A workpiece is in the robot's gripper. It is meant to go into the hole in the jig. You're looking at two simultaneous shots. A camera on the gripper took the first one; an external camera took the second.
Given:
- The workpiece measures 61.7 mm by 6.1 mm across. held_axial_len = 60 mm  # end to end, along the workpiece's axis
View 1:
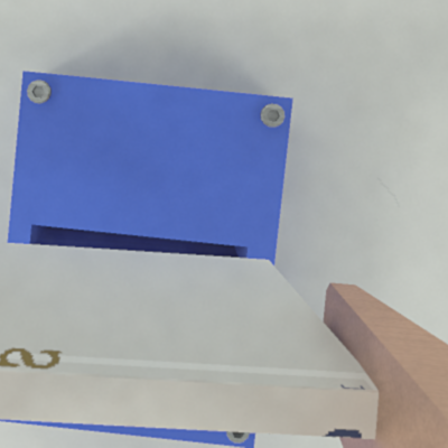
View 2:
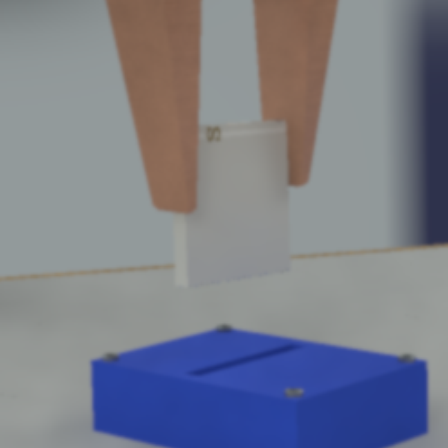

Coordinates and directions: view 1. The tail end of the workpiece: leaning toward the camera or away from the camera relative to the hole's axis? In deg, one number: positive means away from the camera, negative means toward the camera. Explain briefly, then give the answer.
Leading end at [135, 264]
50 mm back along its center line: [133, 364]
If it were straight, that would be at [116, 378]
The difference has a component of 16.4 px toward the camera
At about 7.01 px/mm, that's 16.4 / 7.01 = 2.3 mm
Its tail end leans asin(2.3 / 50) = 3° that way, so its leading end points away from the camera
Answer: -3
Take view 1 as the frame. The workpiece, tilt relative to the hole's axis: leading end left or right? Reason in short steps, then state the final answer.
Leading end at [135, 264]
50 mm back along its center line: [133, 364]
If it were straight, that would be at [116, 378]
The difference has a component of 14.6 px right
At about 7.17 px/mm, that's 14.6 / 7.17 = 2.0 mm
Its tail end leans asin(2.0 / 50) = 2° that way, so its leading end points left
Answer: Left
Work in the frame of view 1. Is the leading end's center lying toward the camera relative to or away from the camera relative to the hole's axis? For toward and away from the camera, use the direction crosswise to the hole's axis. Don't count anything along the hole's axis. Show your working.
View 1: leading end at [135, 264], hole at [138, 248]
View 2: leading end at [234, 278], hole at [247, 359]
Let g be the gap along the axis, d the offset away from view 1's camera, and s the offset to the right in view 1
s ≈ 0.0 mm
In view 1 it looks 3.6 mm out along the axis: 0.29 g + 0.96 d = 3.6
In view 2 it looks 31.3 mm out along the axis: 0.97 g - 0.16 d + 0.16 s = 31.3
Solving: g = 31.3 mm, d = -5.7 mm
Answer: Toward
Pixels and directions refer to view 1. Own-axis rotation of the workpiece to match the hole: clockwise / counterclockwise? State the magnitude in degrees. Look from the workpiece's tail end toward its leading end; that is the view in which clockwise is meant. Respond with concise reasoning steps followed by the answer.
Across its leading end, its midline runs from [1, 255] to [267, 272]
Matched to the hole, that would run from [1, 251] to [267, 276]
So it's rolled about 2° counterclockwise
Answer: 2° clockwise
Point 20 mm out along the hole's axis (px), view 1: [134, 271]
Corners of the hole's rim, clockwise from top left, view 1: [31, 224], [247, 246], [245, 271], [29, 249]
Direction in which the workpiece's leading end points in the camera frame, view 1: [-0.03, 0.00, 1.00]
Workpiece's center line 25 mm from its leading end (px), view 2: [232, 213]
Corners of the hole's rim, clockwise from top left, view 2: [184, 373], [292, 344], [306, 346], [198, 376]
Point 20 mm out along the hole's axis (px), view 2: [245, 308]
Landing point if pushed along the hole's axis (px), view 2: [236, 357]
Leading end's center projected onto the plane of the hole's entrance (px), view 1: [141, 229]
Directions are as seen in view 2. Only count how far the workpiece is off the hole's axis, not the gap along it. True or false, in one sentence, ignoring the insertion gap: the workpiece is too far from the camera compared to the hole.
True, it is too far from the camera.
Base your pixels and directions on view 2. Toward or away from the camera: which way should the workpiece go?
Toward the camera
